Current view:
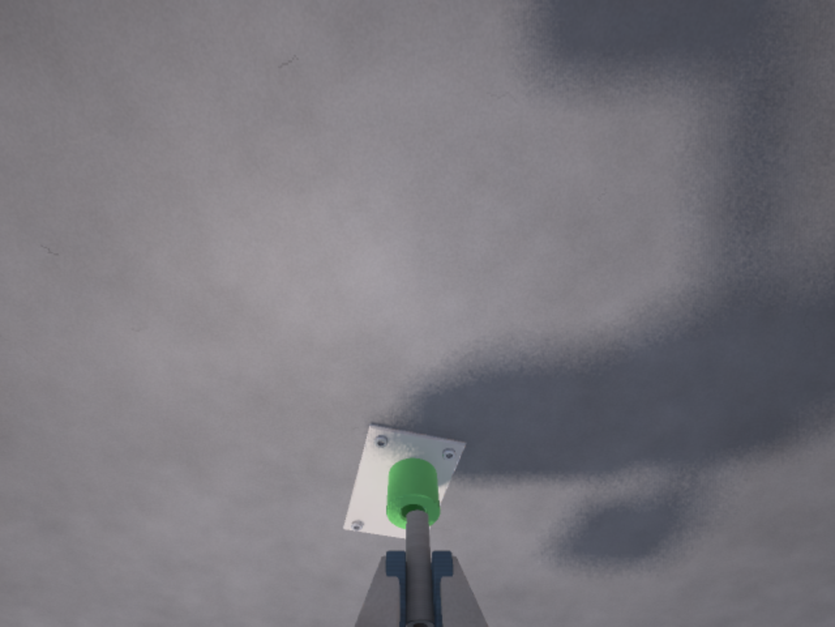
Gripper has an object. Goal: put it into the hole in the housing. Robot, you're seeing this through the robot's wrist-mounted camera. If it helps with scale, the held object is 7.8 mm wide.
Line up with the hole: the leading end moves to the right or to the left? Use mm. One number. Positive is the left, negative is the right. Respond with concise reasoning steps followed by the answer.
Leading end at (417,517), hole at (413,513)
Gap along the axis ≈ 3.1 mm
Pushed straight in, it lands at (417,508)
Its miss has a component of 3.9 px to the right
Scale that way ≈ 2.78 px/mm
Offset = 3.9 / 2.78 = 1.4 mm
Final answer: +1.4
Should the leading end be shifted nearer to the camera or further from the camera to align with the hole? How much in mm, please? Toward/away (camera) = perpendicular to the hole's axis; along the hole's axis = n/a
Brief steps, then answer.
Leading end at (417,517), hole at (413,513)
Gap along the axis ≈ 3.1 mm
Pushed straight in, it lands at (417,508)
Its miss has a component of 5.0 px nearer to the camera
Scale that way ≈ 1.85 px/mm
Offset = 5.0 / 1.85 = 2.7 mm
Final answer: 2.7 mm further
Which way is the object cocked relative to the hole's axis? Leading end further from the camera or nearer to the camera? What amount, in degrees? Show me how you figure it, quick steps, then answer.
If it were straight, the object would be seen about 56° from end-on
It's seen about 60° from end-on
Its back end leans 60 - 56 = 4° further from the camera, so its leading end points nearer to the camera
Final answer: 4 degrees nearer
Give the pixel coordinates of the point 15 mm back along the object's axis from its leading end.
(418,566)
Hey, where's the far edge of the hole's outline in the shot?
(413,521)
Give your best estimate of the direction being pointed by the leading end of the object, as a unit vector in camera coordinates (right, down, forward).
[0.00, -0.46, 0.89]
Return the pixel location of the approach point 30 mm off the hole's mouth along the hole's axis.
(414,618)
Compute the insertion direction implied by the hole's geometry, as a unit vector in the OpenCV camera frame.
[0.00, -0.41, 0.91]
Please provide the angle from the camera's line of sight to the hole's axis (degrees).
56
